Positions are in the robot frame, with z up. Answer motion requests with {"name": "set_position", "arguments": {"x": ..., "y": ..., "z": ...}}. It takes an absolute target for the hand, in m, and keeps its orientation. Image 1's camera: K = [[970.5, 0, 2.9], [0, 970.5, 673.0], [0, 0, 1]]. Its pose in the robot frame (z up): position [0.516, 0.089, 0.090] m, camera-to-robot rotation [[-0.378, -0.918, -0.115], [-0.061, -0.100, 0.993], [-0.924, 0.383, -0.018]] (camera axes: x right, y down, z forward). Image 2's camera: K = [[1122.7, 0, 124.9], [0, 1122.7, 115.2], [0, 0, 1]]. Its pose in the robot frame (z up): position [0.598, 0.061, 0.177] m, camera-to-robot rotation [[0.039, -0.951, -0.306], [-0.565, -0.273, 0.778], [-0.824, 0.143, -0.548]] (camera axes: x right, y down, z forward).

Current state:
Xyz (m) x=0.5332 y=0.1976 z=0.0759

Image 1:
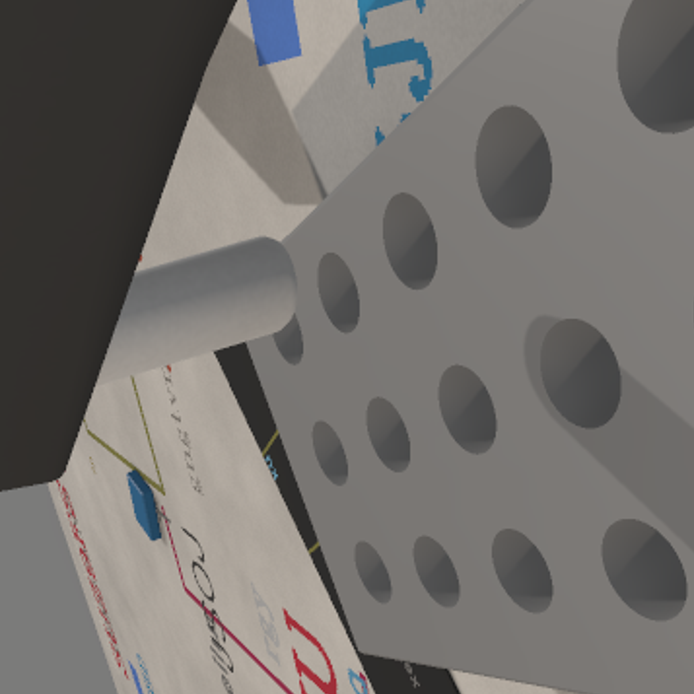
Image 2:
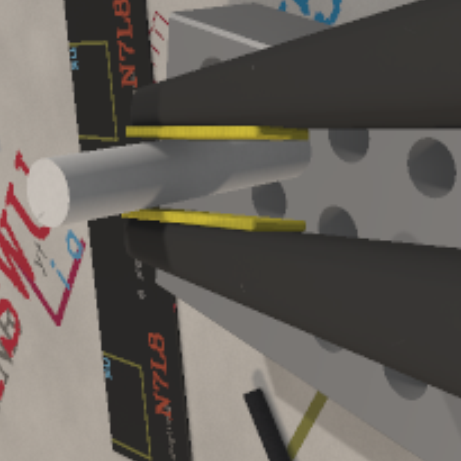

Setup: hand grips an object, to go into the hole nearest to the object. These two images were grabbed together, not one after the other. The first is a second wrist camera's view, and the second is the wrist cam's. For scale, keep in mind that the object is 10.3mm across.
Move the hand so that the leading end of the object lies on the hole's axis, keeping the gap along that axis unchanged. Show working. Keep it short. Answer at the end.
Now at x=0.5332 y=0.1976 z=0.0759
Move by x=-0.0011 y=0.0030 z=0.0000
x: 0.5332 - 0.0011 = 0.5321
y: 0.1976 + 0.0030 = 0.2006
z: 0.0759 + 0.0000 = 0.0759
Final answer: {"name": "set_position", "arguments": {"x": 0.5321, "y": 0.2006, "z": 0.0759}}
